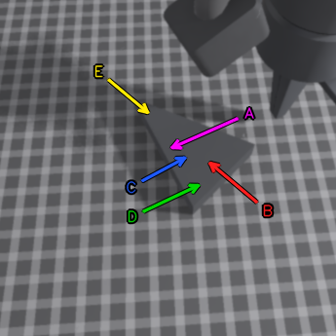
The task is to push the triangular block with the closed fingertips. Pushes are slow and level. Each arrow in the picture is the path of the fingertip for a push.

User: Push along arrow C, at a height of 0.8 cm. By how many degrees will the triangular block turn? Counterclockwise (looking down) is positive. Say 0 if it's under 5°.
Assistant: 0
